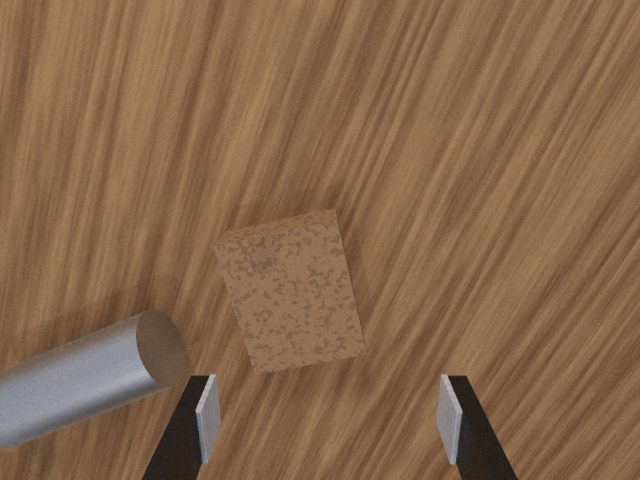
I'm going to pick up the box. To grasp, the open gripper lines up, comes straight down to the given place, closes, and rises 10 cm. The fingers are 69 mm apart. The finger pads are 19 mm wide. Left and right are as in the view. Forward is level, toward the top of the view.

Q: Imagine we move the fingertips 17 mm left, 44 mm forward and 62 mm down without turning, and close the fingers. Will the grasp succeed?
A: No.
